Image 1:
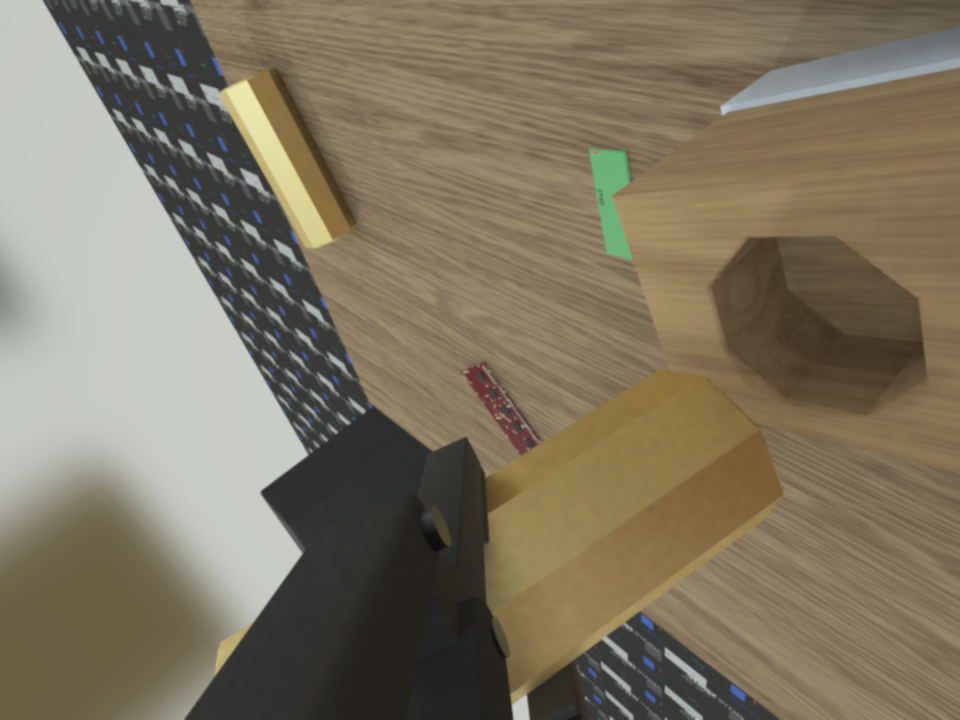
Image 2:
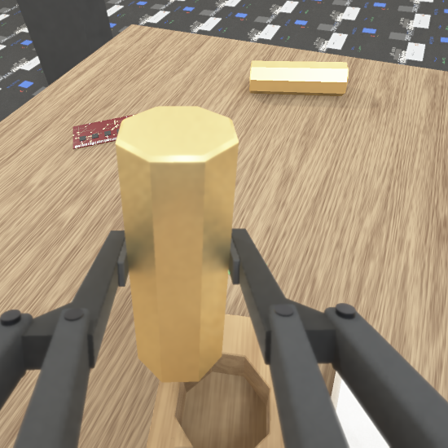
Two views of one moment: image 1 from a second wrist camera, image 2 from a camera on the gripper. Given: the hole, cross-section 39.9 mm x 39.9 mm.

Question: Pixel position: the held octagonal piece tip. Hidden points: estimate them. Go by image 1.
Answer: (714, 440)
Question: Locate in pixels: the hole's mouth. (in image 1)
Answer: (806, 329)
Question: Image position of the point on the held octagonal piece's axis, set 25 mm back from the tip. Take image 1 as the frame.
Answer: (624, 501)
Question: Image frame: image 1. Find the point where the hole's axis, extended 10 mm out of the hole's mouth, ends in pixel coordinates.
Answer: (780, 357)
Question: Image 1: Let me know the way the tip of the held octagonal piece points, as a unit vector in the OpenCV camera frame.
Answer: [0.84, -0.48, 0.25]
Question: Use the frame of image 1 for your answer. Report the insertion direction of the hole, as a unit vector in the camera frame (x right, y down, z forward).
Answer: [0.72, -0.56, 0.41]
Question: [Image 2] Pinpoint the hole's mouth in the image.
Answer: (222, 401)
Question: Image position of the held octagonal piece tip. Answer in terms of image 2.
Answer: (179, 342)
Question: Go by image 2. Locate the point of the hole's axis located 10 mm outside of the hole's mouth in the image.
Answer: (222, 394)
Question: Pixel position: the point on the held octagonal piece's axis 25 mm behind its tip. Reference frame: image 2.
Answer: (179, 305)
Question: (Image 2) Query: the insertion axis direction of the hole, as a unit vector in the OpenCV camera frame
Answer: [0.09, 0.74, 0.67]
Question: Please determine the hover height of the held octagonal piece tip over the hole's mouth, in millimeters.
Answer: 17
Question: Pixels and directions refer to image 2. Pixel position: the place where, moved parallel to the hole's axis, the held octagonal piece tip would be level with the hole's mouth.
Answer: (183, 357)
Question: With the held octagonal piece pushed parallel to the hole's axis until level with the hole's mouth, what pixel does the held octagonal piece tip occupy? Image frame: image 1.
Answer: (754, 396)
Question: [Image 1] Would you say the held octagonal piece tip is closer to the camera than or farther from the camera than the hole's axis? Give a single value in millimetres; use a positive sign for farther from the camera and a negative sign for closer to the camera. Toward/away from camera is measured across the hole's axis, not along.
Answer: +26
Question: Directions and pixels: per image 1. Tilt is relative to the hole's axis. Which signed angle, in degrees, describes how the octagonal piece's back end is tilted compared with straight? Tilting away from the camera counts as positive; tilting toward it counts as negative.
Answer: +6°
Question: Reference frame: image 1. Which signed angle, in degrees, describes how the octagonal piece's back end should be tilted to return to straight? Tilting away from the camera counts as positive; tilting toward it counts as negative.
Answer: -6°
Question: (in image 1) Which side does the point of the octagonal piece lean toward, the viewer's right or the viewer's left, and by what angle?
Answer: The viewer's right, 11°
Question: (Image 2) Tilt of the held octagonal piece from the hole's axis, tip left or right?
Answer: Left
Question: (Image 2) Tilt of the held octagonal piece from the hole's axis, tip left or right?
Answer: Left
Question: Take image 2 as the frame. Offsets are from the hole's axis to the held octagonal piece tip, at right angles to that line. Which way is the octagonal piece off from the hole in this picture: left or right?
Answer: left
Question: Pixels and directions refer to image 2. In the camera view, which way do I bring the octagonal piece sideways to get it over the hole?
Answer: To the right
